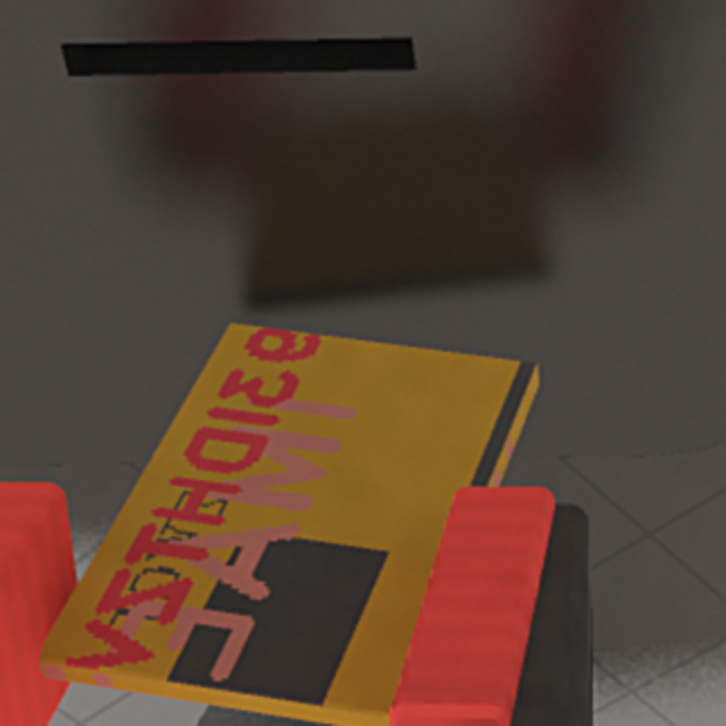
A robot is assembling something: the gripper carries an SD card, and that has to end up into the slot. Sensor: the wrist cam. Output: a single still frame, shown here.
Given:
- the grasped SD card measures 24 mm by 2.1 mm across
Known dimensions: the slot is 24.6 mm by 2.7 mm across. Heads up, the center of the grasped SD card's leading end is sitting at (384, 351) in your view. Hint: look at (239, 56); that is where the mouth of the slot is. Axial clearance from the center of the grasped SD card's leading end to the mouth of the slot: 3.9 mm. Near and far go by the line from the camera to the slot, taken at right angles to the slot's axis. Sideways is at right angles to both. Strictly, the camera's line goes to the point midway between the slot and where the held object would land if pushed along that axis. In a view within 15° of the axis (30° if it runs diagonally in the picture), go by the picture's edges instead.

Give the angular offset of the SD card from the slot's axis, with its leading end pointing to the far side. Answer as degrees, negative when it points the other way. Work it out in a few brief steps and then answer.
Leading end at (384, 351)
30 mm back along its center line: (227, 671)
If it were straight, that would be at (311, 659)
The difference has a component of 40.2 px to the far side
At about 10.68 px/mm, that's 40.2 / 10.68 = 3.8 mm
Its tail end leans asin(3.8 / 30) = 7° that way, so its leading end points to the near side
=> -7

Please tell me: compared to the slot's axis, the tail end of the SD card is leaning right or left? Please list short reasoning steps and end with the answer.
Leading end at (384, 351)
30 mm back along its center line: (227, 671)
If it were straight, that would be at (311, 659)
The difference has a component of 75.0 px left
At about 16.03 px/mm, that's 75.0 / 16.03 = 4.7 mm
Its tail end leans asin(4.7 / 30) = 9° that way, so its leading end points right
=> Left

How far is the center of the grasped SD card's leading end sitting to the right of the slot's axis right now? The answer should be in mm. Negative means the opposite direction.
+16.0

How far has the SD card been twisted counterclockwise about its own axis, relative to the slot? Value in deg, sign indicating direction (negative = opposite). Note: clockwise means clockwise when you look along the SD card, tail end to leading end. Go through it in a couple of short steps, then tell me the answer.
Across its leading end, its midline runs from (234, 331) to (538, 372)
Matched to the slot, that would run from (234, 334) to (538, 369)
So it's rolled about 1° clockwise
=> -1

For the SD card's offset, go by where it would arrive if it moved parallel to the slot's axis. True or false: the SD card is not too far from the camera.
False

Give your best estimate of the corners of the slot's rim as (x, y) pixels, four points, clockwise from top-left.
(59, 43), (412, 37), (416, 70), (68, 76)

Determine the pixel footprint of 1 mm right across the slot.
14.7

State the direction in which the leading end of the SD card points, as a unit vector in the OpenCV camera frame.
[0.19, -0.61, 0.77]

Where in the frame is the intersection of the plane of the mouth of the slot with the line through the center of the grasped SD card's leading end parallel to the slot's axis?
(392, 318)

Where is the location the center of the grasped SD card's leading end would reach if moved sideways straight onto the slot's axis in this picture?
(227, 86)
